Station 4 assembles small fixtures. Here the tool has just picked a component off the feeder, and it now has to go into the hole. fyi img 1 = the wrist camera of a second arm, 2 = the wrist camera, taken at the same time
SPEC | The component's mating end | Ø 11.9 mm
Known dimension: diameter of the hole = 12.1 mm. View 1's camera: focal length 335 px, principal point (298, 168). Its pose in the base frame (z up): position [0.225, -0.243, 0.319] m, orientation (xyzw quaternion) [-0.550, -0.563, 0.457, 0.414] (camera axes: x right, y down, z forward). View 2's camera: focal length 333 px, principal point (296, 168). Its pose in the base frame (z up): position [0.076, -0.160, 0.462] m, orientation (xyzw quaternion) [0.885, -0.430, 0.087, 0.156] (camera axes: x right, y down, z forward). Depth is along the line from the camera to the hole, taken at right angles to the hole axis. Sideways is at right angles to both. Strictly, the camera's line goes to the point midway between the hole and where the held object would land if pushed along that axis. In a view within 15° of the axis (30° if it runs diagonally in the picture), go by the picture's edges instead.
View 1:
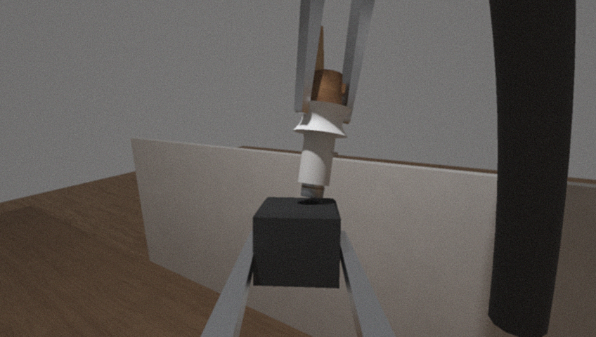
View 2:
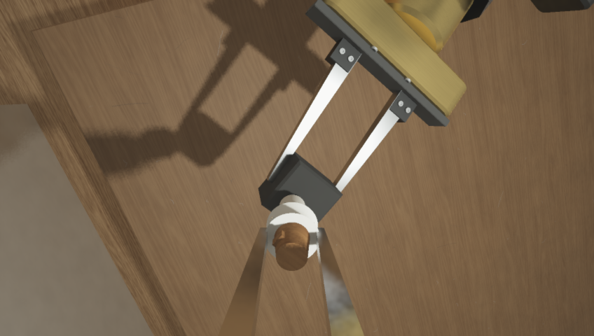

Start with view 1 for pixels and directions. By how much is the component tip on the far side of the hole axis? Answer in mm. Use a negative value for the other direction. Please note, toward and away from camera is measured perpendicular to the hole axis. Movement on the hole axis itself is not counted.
-1.0
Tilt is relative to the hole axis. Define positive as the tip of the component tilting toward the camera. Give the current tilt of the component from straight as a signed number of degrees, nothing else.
7
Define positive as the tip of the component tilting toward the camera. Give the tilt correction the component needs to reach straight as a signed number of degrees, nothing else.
-7
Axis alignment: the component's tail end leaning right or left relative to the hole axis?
right
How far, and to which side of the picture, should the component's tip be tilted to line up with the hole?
7° to the right
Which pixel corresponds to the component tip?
(311, 196)
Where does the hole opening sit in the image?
(309, 202)
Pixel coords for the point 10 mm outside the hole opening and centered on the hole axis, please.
(309, 183)
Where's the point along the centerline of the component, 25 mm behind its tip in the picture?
(318, 148)
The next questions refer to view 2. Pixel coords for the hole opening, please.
(292, 202)
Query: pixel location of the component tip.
(292, 202)
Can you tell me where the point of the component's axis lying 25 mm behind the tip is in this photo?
(292, 219)
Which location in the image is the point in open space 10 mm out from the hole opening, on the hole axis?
(294, 208)
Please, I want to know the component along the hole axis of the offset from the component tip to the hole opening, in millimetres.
3.1
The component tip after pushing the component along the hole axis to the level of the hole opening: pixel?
(291, 200)
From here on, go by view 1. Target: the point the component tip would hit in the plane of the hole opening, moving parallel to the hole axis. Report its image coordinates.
(311, 202)
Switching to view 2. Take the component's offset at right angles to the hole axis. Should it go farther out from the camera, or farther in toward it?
Farther out from the camera, 1.6 mm.
